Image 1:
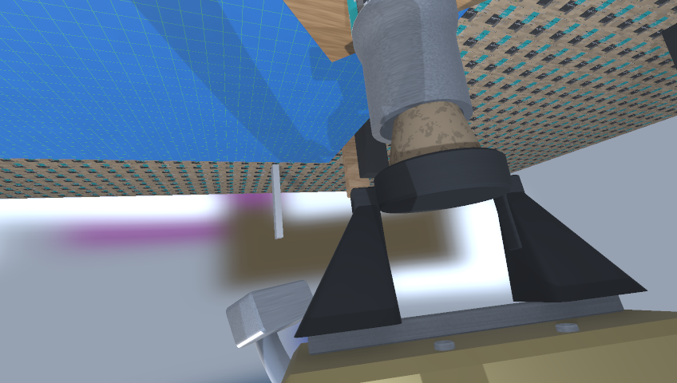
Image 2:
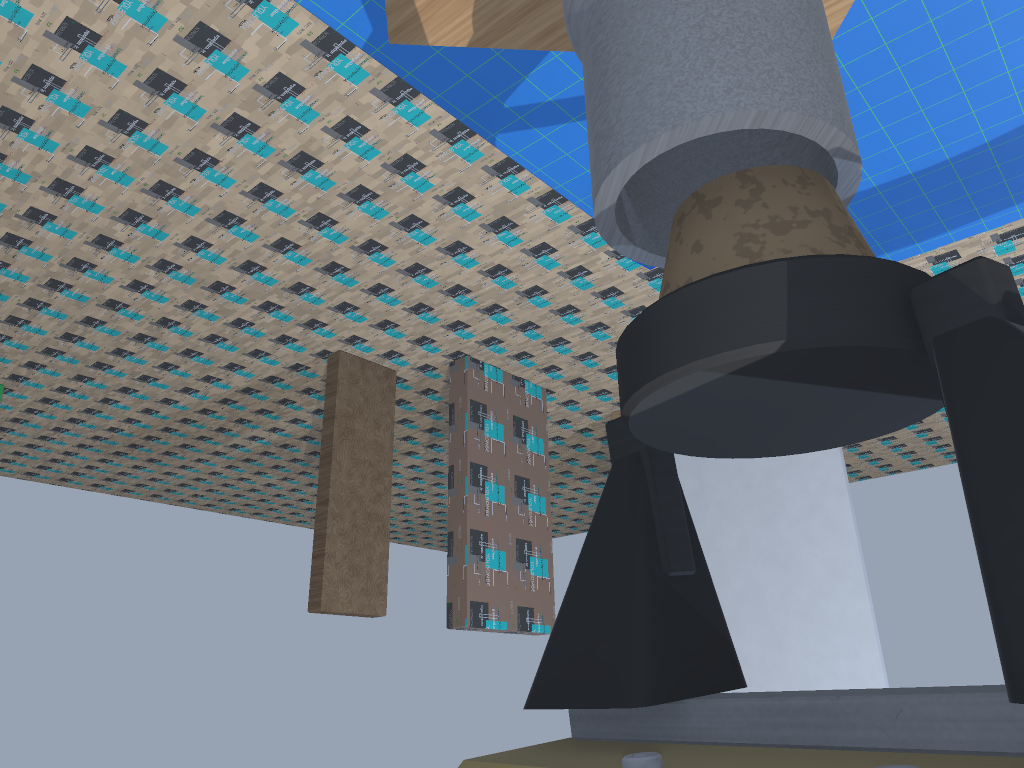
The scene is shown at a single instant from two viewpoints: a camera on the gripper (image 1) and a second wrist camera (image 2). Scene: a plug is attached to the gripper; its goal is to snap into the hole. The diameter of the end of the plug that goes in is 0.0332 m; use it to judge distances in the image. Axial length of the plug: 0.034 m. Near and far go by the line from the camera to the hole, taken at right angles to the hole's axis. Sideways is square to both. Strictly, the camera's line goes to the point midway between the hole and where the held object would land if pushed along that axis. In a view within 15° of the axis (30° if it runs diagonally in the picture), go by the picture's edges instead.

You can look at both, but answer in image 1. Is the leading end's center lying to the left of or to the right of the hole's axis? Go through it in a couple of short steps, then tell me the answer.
Leading end at (425, 118), hole at (420, 125)
Gap along the axis ≈ 0.1 mm
Pushed straight in, it lands at (425, 118)
Its miss has a component of 6.4 px to the right
Scale that way ≈ 2.63 px/mm
Offset = 6.4 / 2.63 = 2.4 mm
Final answer: right
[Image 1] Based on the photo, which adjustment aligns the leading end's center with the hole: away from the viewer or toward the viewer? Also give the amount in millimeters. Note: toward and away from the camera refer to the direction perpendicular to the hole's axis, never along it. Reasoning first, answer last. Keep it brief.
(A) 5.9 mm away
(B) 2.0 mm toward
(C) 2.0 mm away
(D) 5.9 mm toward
Image 1: leading end at (425, 118), hole at (420, 125)
Image 2: leading end at (751, 215), hole at (722, 202)
Let g be the gap along the axis, d the offset away from image 1's camera, and s the offset to the right in image 1
s ≈ 2.4 mm
In image 1 it looks -2.2 mm out along the axis: 0.92 g + 0.39 d = -2.2
In image 2 it looks 4.1 mm across the axis (right is positive): -0.88 d - 0.47 s = 4.1
Solving: g = 0.1 mm, d = -5.9 mm
Final answer: A
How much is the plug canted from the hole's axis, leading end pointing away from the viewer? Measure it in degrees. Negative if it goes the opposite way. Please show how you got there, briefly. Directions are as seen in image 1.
If it were straight, the plug would be seen about 66° from end-on
It's seen about 66° from end-on
Its tail end leans 66 - 66 = 0°
Final answer: 0
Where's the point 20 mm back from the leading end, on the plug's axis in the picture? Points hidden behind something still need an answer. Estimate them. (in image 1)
(434, 167)
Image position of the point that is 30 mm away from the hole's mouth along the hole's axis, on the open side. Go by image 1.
(433, 196)
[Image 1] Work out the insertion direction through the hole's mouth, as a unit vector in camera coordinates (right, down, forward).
[-0.10, -0.97, 0.22]
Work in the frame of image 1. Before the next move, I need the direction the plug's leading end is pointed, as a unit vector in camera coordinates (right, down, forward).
[-0.10, -0.97, 0.22]
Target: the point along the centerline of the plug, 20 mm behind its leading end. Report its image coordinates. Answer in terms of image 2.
(770, 327)
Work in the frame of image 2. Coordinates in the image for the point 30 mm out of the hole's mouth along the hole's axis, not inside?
(750, 380)
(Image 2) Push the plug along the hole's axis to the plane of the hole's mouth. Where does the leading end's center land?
(751, 214)
